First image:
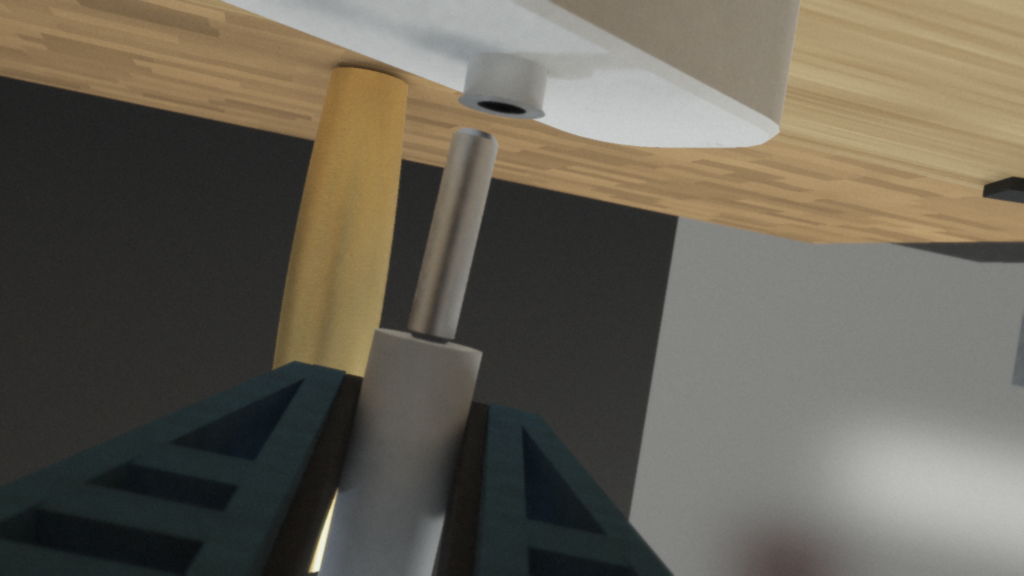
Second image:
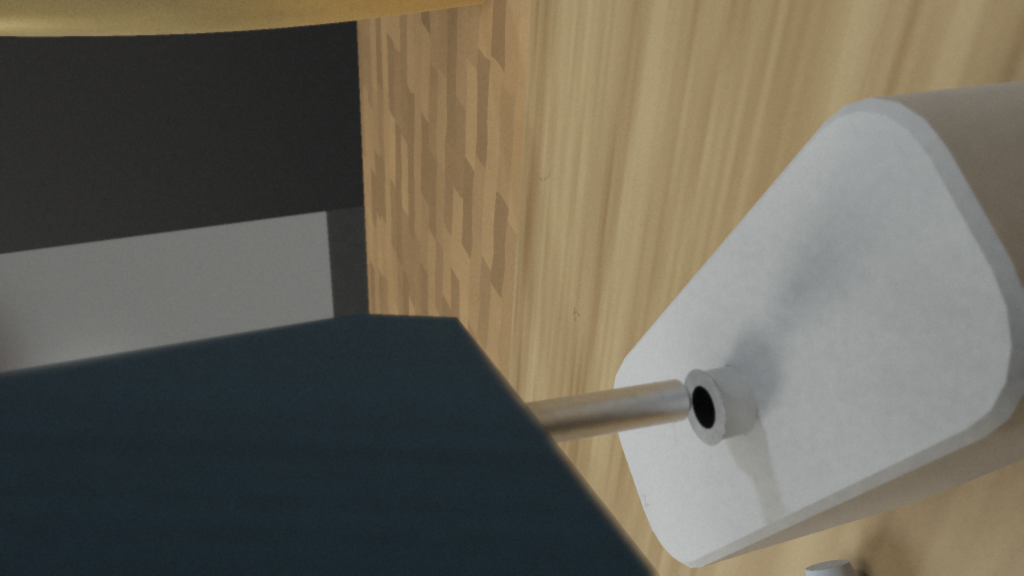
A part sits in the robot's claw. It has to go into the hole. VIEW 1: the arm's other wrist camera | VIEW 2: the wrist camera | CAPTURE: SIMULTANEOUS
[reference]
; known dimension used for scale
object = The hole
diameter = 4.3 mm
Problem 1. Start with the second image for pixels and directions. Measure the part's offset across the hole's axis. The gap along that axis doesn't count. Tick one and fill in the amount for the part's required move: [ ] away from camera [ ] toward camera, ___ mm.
Away from camera, 1 mm
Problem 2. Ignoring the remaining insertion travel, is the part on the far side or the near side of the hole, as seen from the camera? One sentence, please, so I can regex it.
It is on the near side.
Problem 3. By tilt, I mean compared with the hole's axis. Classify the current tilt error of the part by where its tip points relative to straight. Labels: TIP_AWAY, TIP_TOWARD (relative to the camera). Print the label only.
TIP_AWAY
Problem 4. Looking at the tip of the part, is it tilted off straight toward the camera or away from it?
Away
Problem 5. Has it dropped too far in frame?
No
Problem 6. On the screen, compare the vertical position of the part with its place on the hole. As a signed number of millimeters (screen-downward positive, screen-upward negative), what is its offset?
-1 mm
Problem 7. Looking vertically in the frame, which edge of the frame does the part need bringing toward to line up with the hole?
The bottom edge
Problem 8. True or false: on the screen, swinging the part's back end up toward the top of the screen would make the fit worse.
True
